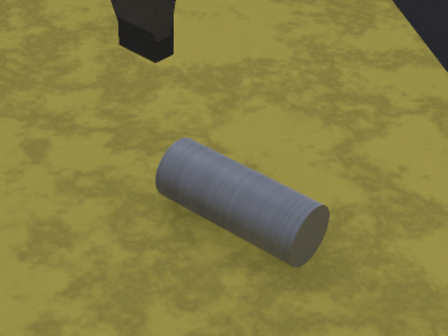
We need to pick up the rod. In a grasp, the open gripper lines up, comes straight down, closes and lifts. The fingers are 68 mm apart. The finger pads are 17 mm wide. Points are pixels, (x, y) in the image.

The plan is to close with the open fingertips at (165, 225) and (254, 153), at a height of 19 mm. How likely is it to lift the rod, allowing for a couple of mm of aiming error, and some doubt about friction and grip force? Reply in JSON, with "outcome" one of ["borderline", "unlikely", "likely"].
{"outcome": "borderline"}
